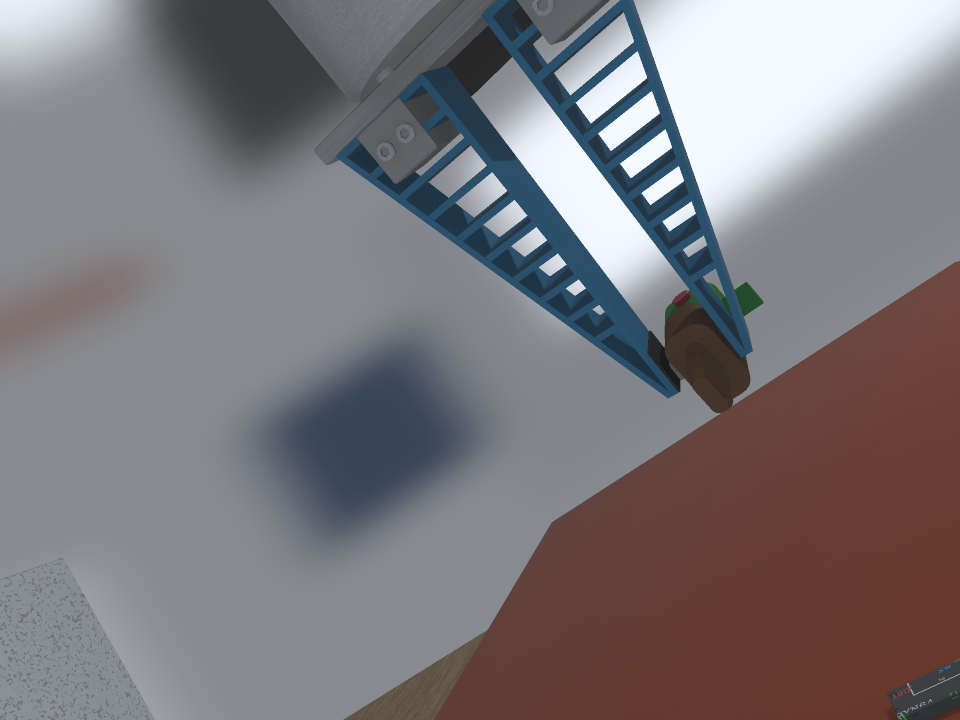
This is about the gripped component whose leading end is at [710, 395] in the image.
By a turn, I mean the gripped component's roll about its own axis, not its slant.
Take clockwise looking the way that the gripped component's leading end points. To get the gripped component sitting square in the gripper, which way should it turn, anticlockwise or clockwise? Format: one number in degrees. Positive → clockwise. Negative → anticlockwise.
-4
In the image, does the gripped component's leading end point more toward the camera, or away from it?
Toward
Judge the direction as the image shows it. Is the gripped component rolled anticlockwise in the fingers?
Yes
